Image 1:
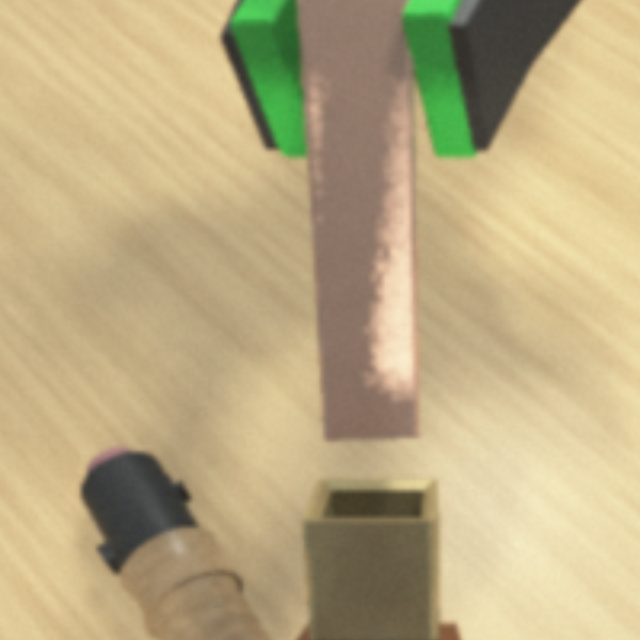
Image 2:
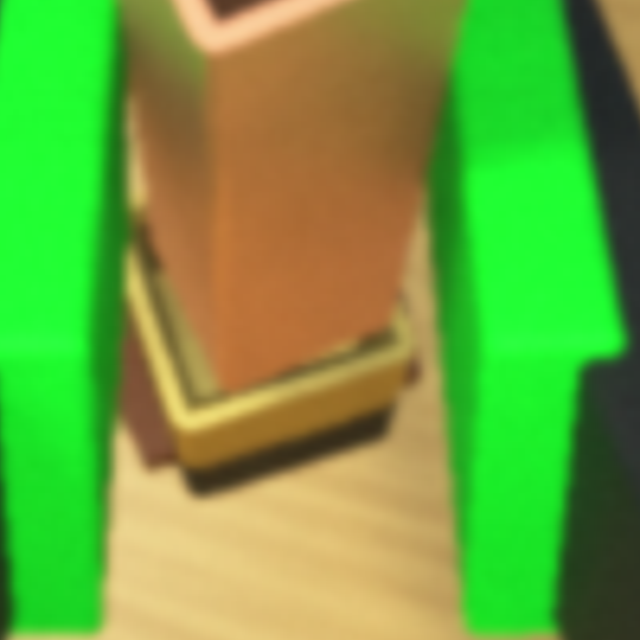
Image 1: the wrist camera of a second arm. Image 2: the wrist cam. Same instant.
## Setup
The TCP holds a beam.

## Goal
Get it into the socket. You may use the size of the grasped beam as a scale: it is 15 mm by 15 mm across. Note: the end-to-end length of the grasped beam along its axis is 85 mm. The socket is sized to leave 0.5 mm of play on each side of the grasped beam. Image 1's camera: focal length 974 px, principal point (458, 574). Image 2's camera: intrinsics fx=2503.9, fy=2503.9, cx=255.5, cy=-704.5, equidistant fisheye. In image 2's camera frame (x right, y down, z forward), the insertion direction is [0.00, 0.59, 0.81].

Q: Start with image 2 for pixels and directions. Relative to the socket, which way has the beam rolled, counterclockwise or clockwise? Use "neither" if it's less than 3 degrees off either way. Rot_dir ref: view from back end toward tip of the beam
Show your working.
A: Across its tip, its midline runs from (184, 314) to (358, 238)
Matched to the socket, that would run from (181, 305) to (362, 247)
So it's rolled about 6° counterclockwise
Final answer: Counterclockwise
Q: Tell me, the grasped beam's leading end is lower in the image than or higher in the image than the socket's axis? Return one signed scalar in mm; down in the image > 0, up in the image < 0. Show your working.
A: Tip at (272, 276), socket at (258, 279)
Gap along the axis ≈ 11.2 mm
Pushed straight in, it lands at (271, 307)
Its miss has a component of 28.2 px down in the image
Scale that way ≈ 11.44 px/mm
Offset = 28.2 / 11.44 = 2.5 mm
Final answer: 2.5
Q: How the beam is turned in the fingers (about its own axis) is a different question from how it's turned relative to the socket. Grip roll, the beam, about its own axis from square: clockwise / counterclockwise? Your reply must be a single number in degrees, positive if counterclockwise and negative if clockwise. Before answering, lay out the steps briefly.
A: Across its tip, its midline runs from (184, 314) to (358, 238)
Square in the fingers, that would run from (176, 276) to (367, 276)
So it's rolled about 24° counterclockwise
Final answer: 24
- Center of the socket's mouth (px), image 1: (373, 498)
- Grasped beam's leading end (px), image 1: (371, 427)
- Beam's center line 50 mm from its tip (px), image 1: (358, 80)
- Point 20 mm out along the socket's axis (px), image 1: (369, 376)
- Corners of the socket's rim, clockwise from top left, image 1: (330, 482), (424, 482), (420, 515), (318, 515)
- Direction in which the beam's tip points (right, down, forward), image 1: [0.00, 0.91, 0.40]
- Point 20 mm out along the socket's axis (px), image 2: (258, 219)
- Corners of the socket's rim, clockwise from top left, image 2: (137, 222), (317, 164), (381, 335), (197, 396)
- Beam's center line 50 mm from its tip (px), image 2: (277, 85)
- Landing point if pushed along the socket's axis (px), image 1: (373, 492)
